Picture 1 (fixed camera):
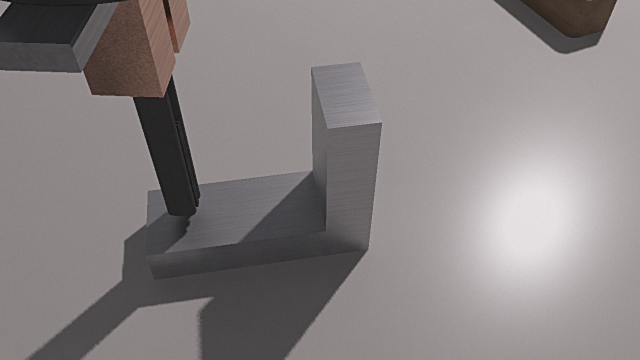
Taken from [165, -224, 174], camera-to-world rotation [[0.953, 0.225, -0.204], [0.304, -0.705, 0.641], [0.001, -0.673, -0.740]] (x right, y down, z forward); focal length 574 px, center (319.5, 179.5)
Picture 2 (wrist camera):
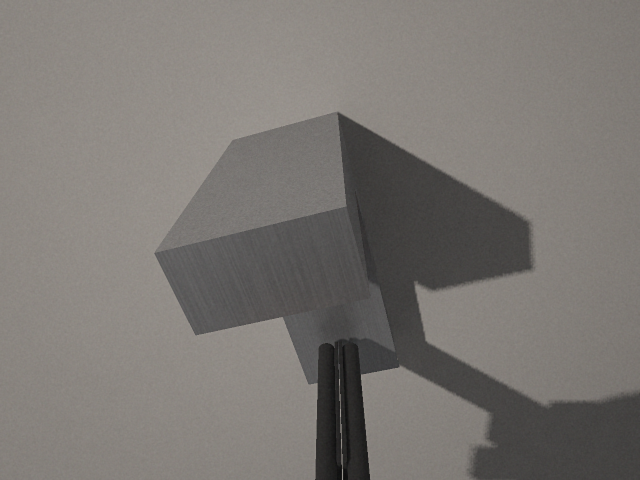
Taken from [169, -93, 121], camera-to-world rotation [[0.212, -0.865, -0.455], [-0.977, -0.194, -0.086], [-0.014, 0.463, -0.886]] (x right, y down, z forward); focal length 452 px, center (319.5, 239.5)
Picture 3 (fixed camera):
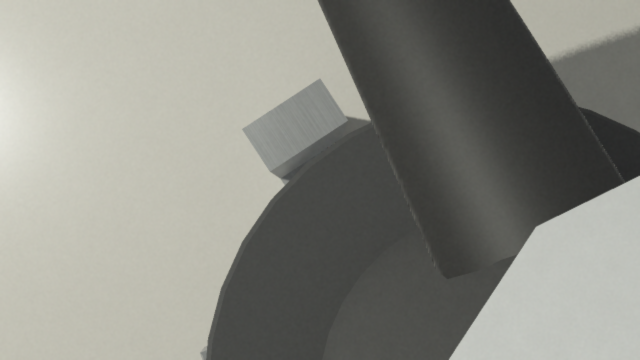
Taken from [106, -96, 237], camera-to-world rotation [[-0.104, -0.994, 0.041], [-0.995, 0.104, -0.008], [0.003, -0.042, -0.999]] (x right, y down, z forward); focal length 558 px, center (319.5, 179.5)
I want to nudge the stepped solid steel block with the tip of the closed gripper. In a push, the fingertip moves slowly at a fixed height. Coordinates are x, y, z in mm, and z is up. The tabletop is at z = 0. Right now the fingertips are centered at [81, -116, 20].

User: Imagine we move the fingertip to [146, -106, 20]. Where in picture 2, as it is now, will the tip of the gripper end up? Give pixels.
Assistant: [361, 129]

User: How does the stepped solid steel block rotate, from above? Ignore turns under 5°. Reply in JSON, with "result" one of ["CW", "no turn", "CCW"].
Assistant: {"result": "CCW"}
